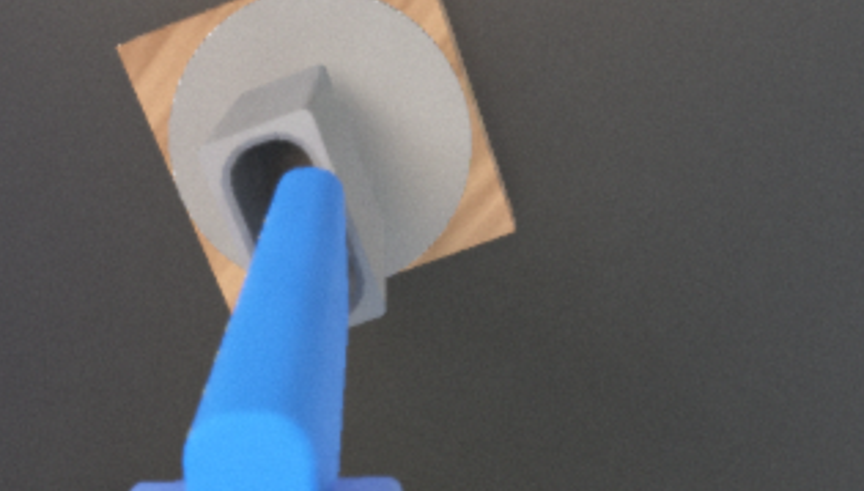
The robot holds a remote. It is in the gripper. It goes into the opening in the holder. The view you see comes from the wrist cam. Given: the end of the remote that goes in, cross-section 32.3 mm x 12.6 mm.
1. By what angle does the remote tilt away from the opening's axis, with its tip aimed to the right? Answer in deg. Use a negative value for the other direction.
0
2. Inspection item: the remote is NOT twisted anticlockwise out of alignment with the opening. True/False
True
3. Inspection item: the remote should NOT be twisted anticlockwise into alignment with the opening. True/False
False
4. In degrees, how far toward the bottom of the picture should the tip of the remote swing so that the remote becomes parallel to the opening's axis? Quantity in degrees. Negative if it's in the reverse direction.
0
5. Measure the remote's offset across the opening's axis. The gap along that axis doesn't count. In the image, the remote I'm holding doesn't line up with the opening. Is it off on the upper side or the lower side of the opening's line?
lower
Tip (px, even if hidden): x=313, y=251
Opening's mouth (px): x=293, y=233
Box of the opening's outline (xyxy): [230, 140, 355, 321]
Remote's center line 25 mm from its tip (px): x=306, y=288
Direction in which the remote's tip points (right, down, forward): [-0.02, -0.36, 0.93]
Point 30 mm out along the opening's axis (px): x=283, y=276
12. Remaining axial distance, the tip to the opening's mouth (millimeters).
Unclear when looking along the axis: roughly 0 to 15 mm. A look from the side would help.
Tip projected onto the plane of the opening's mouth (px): x=313, y=249
